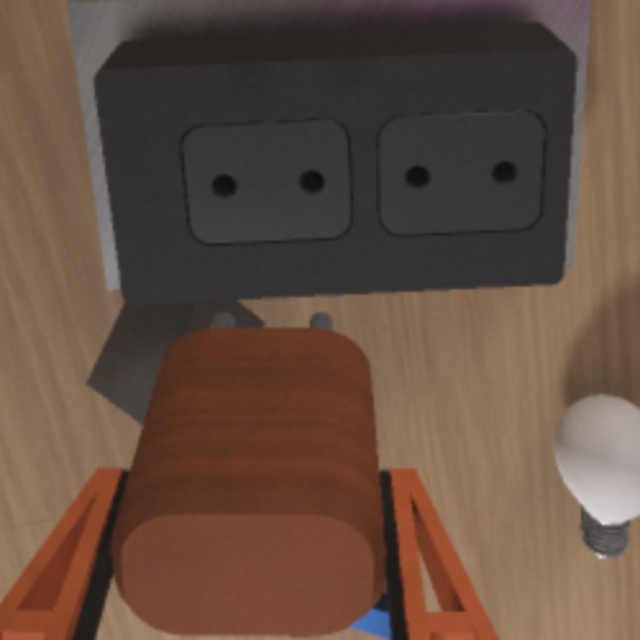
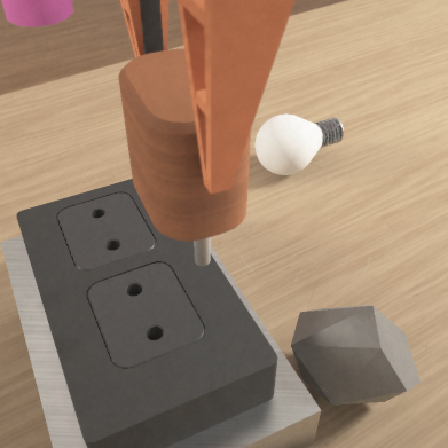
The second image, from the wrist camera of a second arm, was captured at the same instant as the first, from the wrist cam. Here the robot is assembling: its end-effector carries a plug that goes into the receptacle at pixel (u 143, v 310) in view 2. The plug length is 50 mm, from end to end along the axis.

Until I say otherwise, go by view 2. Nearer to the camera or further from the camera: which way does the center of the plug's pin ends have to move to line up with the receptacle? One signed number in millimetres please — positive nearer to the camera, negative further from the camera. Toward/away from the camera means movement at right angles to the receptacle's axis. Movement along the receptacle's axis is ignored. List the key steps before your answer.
View 2: leading end at x=190, y=239, receptacle at x=143, y=310
View 1: leading end at x=272, y=319, receptacle at x=268, y=183
Let g be the gap along the axis, d the offset away from view 2's camera, and s the offset to the right in view 2
s ≈ 16.5 mm
In view 2 it looks 17.4 mm out along the axis: 0.64 g + 0.77 d - 0.06 s = 17.4
In view 1 it looks 3.3 mm across the axis (right is positive): 0.99 d - 0.13 s = 3.3
Solving: g = 22.1 mm, d = 5.5 mm
So: 5.5
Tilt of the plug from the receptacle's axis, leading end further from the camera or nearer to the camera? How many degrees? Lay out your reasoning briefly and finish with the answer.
If it were straight, the plug would be seen about 46° from end-on
It's seen about 45° from end-on
Its back end leans 46 - 45 = 1° nearer to the camera, so its leading end points further from the camera
So: Further, 1°
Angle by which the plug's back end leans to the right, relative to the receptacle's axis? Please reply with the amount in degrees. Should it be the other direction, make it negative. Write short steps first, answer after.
Leading end at x=190, y=239
50 mm back along its center line: x=182, y=82
If it were straight, that would be at x=177, y=80
The difference has a component of 4.6 px to the right
At about 4.42 px/mm, that's 4.6 / 4.42 = 1.0 mm
Its back end leans asin(1.0 / 50) = 1° that way, so its leading end points to the left
So: 1
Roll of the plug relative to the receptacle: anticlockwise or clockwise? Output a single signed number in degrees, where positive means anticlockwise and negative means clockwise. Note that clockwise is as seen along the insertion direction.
-2
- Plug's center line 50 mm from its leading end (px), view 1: x=247, y=577
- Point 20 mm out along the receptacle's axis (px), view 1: x=263, y=234
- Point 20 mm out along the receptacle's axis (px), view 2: x=135, y=265
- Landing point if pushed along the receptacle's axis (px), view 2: x=194, y=289
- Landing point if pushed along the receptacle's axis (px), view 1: x=276, y=253
